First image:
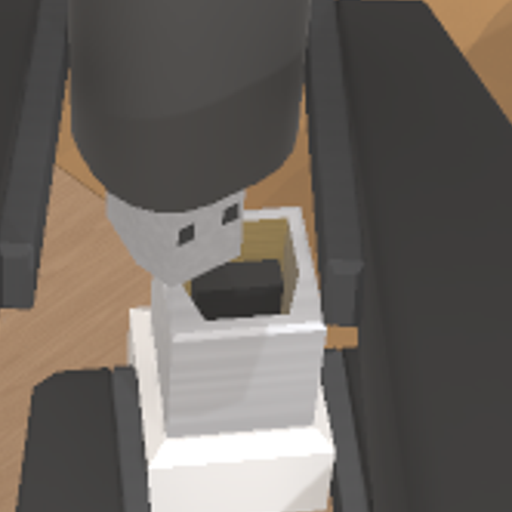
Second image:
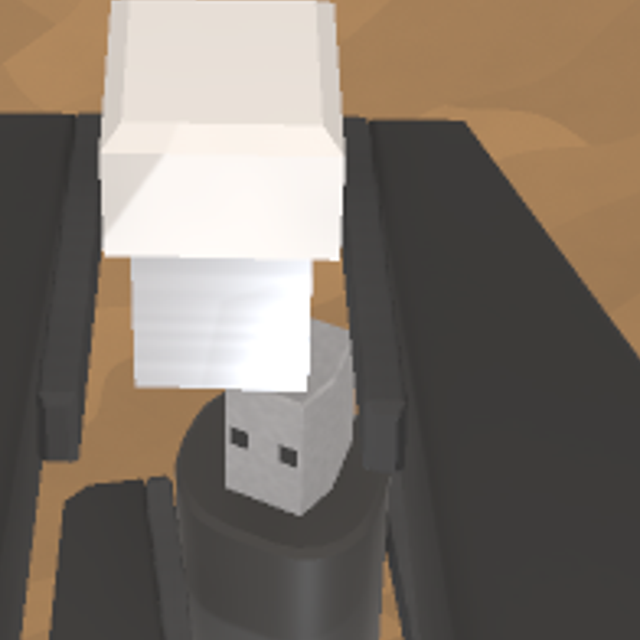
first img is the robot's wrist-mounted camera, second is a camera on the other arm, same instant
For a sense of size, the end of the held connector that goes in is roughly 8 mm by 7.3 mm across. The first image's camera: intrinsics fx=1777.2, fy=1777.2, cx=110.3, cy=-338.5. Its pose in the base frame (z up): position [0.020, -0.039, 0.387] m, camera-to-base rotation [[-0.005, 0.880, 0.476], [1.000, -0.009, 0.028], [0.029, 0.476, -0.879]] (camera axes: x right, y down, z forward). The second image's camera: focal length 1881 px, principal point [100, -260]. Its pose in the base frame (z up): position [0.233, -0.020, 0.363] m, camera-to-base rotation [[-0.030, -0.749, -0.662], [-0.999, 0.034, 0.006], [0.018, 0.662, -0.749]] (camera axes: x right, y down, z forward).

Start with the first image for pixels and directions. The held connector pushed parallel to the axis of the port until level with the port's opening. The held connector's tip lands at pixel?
[178, 262]
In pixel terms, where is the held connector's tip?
[180, 234]
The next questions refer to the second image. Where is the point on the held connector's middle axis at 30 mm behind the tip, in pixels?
[280, 610]
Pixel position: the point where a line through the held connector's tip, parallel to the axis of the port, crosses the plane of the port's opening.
[284, 318]
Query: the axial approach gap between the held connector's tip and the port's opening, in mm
3.3 mm
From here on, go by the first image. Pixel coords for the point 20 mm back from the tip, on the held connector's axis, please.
[186, 47]
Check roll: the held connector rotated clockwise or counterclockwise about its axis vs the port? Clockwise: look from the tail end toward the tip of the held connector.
Counterclockwise
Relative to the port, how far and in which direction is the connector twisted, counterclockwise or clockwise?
It's twisted 23° counterclockwise.
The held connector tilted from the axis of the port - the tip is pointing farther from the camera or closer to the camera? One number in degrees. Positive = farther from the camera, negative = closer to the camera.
0
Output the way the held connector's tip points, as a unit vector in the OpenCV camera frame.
[0.00, 0.80, 0.60]
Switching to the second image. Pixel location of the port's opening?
[220, 328]
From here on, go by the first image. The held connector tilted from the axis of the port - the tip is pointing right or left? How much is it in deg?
Right, 1 degree
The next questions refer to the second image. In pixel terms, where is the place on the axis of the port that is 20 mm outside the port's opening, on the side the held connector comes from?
[220, 513]
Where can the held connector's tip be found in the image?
[283, 351]
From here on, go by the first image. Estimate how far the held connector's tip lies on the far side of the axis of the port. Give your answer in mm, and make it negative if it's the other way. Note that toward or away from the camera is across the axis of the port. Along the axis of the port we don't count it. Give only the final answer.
+0.1
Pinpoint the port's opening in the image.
[238, 268]
